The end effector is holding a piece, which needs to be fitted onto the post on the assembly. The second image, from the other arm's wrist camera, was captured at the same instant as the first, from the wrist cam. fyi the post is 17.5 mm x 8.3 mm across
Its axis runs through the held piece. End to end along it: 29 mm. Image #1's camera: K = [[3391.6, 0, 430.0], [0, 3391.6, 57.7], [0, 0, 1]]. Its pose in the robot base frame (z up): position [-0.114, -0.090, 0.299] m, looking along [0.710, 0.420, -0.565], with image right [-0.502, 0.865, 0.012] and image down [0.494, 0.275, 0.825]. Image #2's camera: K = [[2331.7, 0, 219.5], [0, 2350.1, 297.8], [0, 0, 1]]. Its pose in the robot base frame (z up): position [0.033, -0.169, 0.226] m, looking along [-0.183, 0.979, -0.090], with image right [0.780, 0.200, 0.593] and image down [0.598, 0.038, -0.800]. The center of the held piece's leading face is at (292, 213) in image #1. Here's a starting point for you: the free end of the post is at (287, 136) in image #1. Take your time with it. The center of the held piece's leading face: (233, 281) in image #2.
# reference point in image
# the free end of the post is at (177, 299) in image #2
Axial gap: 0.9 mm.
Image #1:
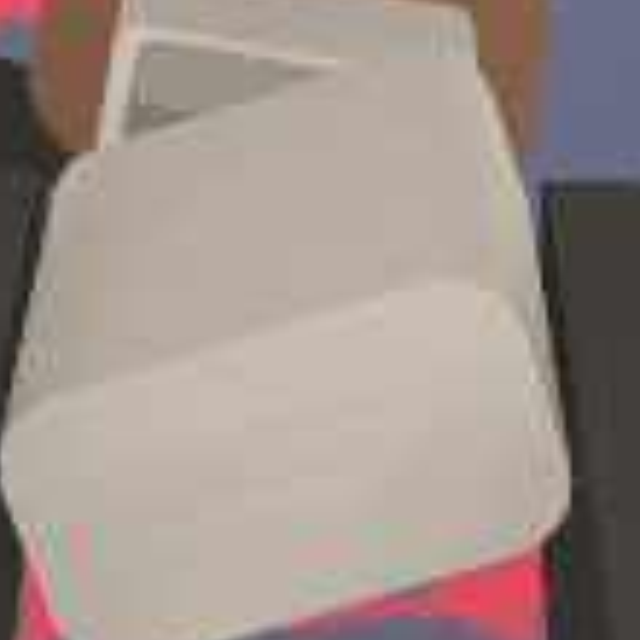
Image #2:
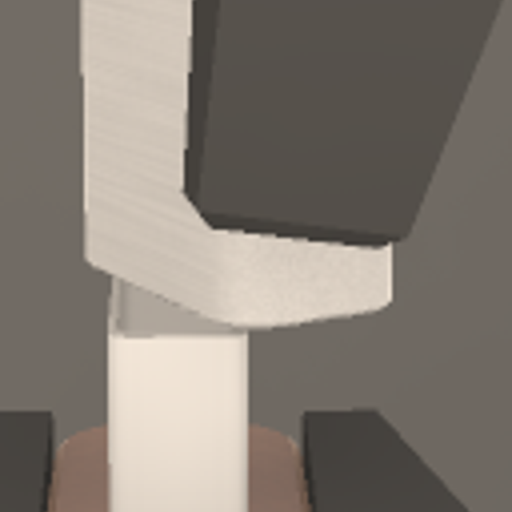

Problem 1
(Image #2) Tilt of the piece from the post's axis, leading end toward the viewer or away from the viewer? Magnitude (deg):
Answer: 0°

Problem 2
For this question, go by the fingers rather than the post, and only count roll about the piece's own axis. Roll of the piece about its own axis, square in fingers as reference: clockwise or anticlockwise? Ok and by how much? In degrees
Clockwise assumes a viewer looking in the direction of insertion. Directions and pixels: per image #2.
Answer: 20° anticlockwise

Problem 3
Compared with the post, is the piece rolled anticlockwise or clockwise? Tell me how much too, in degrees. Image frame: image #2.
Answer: 29° anticlockwise

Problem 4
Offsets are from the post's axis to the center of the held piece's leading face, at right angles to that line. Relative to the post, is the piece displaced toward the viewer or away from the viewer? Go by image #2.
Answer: Away from the viewer

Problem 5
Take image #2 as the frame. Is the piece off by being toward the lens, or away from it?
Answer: Away from the lens, 1 mm.

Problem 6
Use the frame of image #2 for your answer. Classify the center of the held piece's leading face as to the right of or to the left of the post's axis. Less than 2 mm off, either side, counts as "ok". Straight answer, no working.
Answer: Right

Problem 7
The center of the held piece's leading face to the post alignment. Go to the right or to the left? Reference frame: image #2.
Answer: Left

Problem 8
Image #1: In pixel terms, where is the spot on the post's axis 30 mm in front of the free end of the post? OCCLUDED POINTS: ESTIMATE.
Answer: (279, 398)

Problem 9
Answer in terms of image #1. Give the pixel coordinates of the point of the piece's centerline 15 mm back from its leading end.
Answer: (289, 339)

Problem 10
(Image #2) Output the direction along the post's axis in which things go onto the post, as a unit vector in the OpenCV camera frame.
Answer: [0.00, 0.97, 0.25]

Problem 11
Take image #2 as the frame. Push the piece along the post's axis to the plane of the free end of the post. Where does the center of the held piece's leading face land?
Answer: (233, 295)

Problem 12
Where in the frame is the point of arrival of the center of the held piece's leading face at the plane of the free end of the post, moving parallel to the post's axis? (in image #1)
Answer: (292, 206)
